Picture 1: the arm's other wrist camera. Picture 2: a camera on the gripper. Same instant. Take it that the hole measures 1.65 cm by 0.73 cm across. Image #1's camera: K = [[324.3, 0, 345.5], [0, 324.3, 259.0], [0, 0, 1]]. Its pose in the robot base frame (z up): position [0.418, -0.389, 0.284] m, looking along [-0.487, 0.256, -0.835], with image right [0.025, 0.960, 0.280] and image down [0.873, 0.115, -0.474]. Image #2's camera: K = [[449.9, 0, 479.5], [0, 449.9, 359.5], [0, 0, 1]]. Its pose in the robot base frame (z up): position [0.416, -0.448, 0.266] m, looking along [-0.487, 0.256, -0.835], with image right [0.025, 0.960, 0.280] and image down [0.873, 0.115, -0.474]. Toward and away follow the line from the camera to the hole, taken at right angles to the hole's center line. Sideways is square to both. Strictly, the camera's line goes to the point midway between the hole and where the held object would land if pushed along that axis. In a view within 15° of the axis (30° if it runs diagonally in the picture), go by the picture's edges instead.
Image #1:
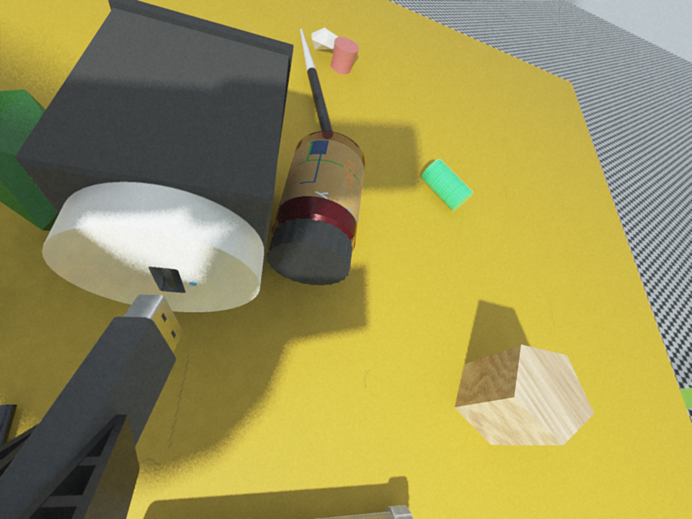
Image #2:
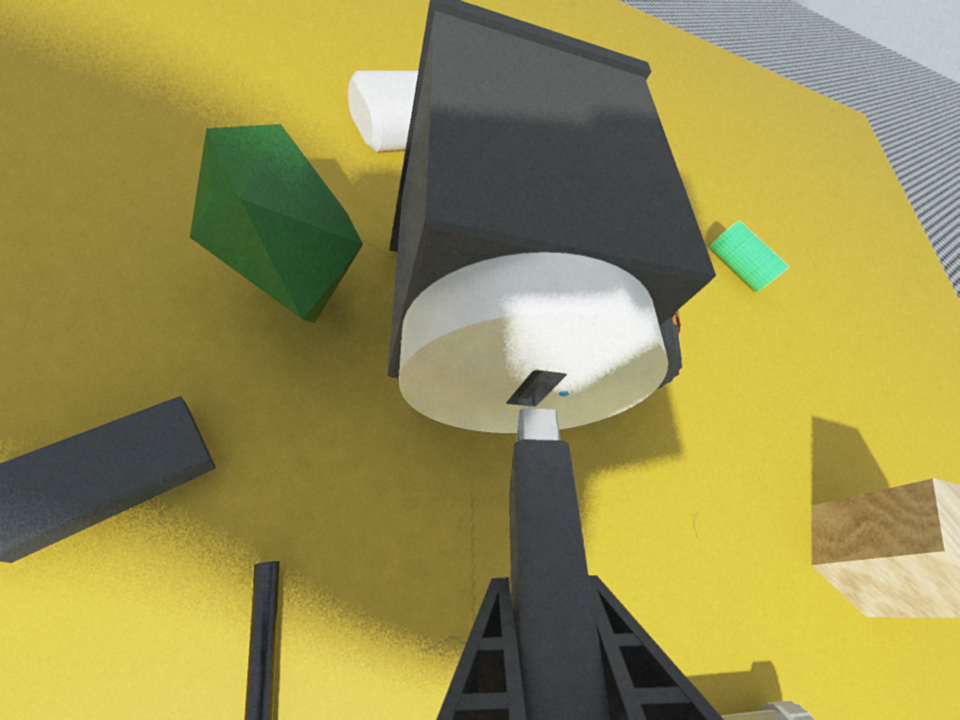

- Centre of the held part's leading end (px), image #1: x=162, y=314

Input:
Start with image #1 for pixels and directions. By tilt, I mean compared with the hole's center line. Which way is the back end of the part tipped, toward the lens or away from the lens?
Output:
Toward the lens
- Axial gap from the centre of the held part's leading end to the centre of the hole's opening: 9 mm
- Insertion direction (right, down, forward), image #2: [-0.03, -0.87, 0.49]
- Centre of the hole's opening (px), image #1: x=168, y=280
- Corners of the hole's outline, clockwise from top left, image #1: x=147, y=266, x=178, y=269, x=186, y=293, x=159, y=291
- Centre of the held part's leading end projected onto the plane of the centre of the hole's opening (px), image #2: x=530, y=394

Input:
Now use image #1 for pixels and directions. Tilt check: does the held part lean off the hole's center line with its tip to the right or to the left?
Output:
Right

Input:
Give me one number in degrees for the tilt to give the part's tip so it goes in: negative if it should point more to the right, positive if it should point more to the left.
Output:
+12°

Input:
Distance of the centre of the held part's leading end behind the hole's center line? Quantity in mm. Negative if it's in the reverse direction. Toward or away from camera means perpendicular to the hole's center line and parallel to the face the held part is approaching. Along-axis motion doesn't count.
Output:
2
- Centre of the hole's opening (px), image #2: x=534, y=389
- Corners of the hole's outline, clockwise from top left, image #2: x=533, y=369, x=569, y=373, x=535, y=406, x=504, y=403

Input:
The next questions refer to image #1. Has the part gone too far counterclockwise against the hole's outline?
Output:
Yes
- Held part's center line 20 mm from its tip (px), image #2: x=541, y=531

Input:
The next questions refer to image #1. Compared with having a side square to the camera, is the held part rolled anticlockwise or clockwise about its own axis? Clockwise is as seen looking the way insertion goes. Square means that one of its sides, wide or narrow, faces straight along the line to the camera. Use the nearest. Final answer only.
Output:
Anticlockwise
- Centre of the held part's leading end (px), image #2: x=534, y=435
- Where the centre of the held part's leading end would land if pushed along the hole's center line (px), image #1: x=170, y=284
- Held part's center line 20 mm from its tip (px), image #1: x=122, y=383
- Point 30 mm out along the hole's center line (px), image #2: x=549, y=548
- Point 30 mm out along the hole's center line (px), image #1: x=137, y=395

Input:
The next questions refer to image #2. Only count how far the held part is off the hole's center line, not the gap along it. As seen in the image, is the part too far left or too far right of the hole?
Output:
Too far left

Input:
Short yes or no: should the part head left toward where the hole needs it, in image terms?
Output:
No
